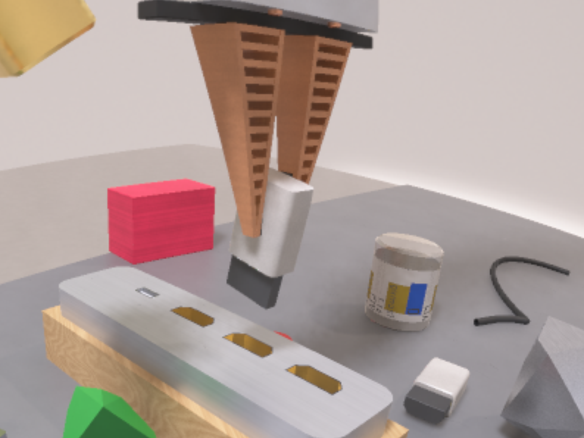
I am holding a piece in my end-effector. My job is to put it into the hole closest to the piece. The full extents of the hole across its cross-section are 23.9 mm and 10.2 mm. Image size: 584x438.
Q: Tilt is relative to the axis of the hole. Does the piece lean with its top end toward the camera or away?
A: toward
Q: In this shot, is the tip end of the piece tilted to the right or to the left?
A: It's tilted to the left.
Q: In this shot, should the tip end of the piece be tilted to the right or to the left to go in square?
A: It should be tilted to the right.
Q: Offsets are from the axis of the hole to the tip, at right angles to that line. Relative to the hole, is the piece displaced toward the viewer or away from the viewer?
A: Toward the viewer
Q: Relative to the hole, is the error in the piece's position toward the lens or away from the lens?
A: Toward the lens
